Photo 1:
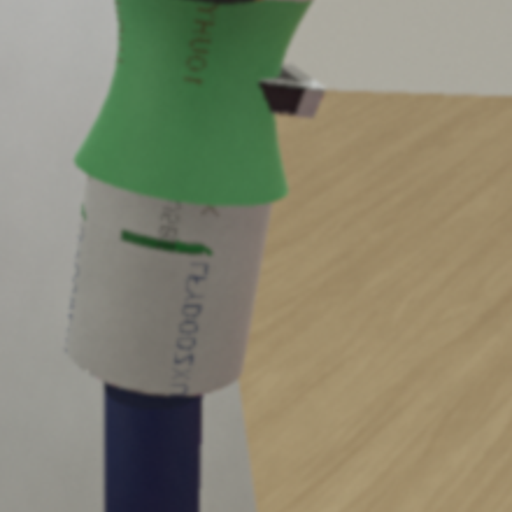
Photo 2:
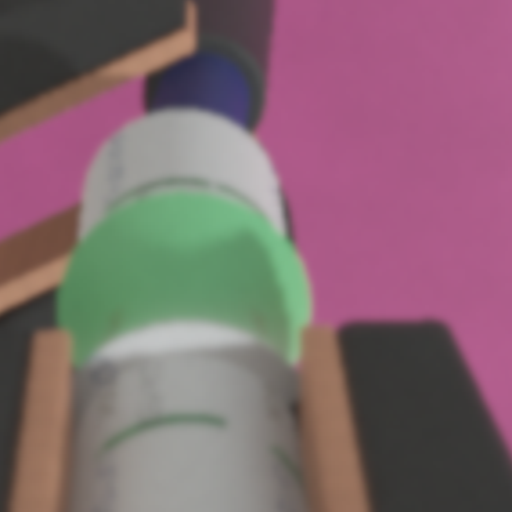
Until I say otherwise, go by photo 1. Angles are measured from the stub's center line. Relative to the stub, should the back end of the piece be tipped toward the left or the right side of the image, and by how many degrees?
Toward the left side, 7.5 degrees
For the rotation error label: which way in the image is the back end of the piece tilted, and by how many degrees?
Right, 7.5°
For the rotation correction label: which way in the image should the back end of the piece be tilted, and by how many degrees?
Left, 7.5°
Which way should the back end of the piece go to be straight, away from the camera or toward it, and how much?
Toward the camera, 2.2 degrees.
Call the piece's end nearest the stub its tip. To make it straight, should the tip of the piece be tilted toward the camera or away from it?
The tip should be tilted 2.2° away from the camera.
